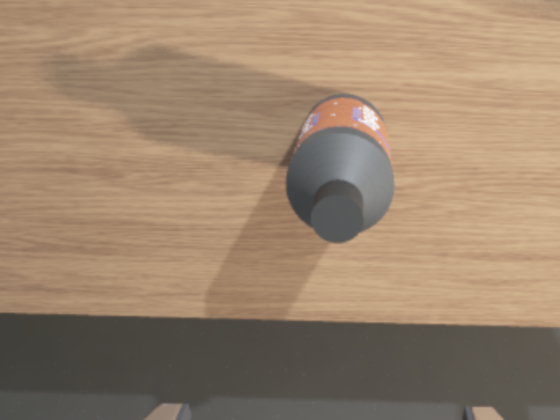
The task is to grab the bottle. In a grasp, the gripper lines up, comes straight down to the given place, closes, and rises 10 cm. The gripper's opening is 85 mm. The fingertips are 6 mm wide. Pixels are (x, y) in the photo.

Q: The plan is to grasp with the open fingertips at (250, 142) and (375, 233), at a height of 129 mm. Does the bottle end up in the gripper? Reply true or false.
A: true
